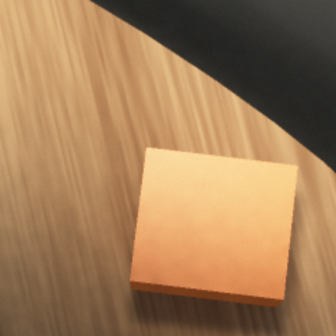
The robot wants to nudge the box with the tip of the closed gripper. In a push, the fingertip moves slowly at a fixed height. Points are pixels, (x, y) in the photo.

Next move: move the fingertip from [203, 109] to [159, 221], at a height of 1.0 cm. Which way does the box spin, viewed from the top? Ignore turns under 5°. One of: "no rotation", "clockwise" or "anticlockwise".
anticlockwise

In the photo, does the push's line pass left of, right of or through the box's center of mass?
Left of it

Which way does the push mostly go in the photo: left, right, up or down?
down
